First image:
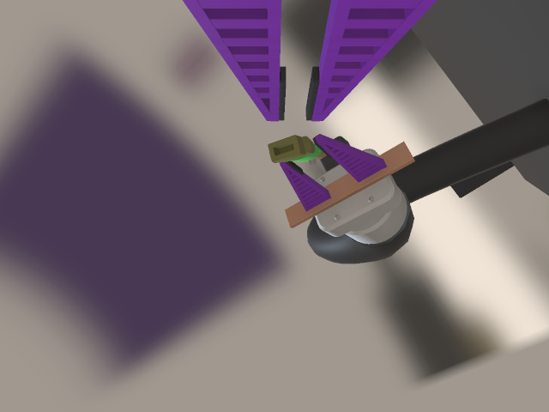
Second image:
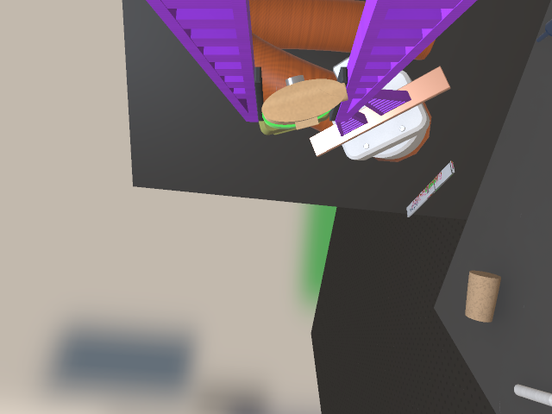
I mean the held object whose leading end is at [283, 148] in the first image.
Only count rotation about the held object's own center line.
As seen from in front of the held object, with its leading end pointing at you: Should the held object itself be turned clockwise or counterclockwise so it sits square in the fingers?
Counterclockwise
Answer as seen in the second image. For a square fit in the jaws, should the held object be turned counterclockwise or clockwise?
Clockwise
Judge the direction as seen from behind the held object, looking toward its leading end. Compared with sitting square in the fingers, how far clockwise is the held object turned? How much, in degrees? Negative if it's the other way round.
-14.2
